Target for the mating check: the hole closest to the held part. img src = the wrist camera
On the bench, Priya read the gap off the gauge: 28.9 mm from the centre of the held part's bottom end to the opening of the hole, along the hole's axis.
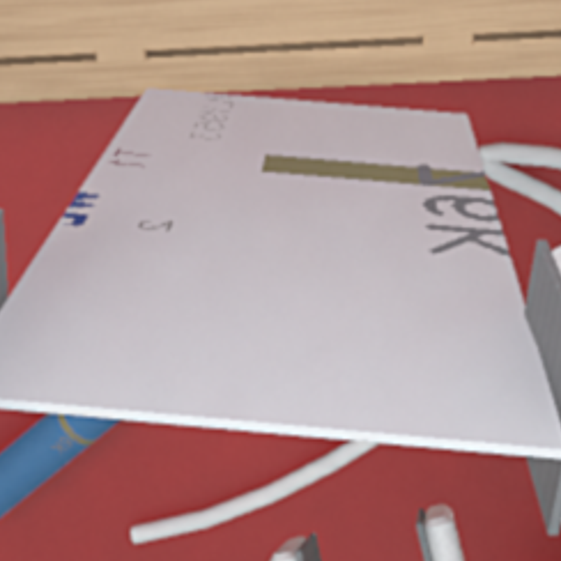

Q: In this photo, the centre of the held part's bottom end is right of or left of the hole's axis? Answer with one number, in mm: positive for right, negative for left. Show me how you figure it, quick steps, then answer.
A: Tip at (306, 103), hole at (284, 48)
Gap along the axis ≈ 28.9 mm
Pushed straight in, it lands at (306, 45)
Its miss has a component of 21.9 px right
Scale that way ≈ 5.11 px/mm
Offset = 21.9 / 5.11 = 4.3 mm
Answer: 4.3
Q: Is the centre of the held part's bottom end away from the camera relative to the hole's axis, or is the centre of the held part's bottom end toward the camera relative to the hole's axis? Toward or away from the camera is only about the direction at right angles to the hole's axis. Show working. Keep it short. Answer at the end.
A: Tip at (306, 103), hole at (284, 48)
Gap along the axis ≈ 28.9 mm
Pushed straight in, it lands at (306, 45)
Its miss has a component of 3.6 px toward the camera
Scale that way ≈ 4.81 px/mm
Offset = 3.6 / 4.81 = 0.7 mm
Answer: toward
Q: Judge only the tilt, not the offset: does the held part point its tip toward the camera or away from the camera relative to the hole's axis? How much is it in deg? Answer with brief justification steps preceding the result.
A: Tip at (306, 103)
50 mm back along its center line: (284, 238)
If it were straight, that would be at (306, 264)
The difference has a component of 24.5 px toward the camera
At about 7.11 px/mm, that's 24.5 / 7.11 = 3.4 mm
Its tail end leans asin(3.4 / 50) = 4° that way, so its tip points away from the camera
Answer: away, 4 degrees
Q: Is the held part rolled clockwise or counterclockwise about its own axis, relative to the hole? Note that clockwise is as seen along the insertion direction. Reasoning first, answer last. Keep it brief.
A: Across its tip, its midline runs from (155, 91) to (458, 115)
Matched to the hole, that would run from (156, 108) to (459, 98)
So it's rolled about 7° clockwise
Answer: clockwise
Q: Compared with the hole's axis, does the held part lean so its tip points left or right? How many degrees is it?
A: right, 3 degrees
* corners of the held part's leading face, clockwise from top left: (155, 88), (458, 113), (457, 118), (155, 93)
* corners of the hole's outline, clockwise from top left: (149, 51), (419, 38), (419, 45), (150, 58)
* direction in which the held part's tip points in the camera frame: [0.05, -0.32, 0.95]
